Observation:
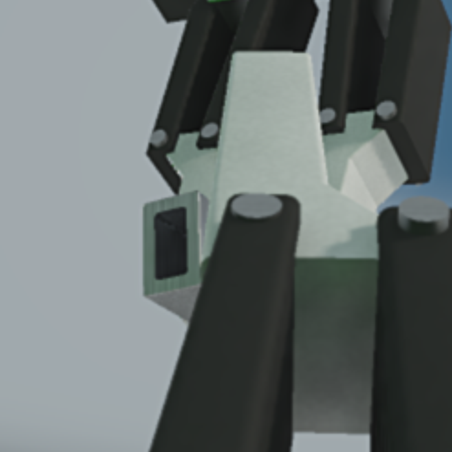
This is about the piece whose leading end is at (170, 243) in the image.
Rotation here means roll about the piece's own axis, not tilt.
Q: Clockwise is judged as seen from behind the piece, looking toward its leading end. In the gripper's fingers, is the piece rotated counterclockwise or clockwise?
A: clockwise
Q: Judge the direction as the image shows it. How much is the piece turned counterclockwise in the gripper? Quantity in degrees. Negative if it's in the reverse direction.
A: +8
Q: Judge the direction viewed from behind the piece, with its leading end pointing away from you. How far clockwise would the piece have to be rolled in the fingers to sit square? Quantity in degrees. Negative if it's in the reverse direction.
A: -8
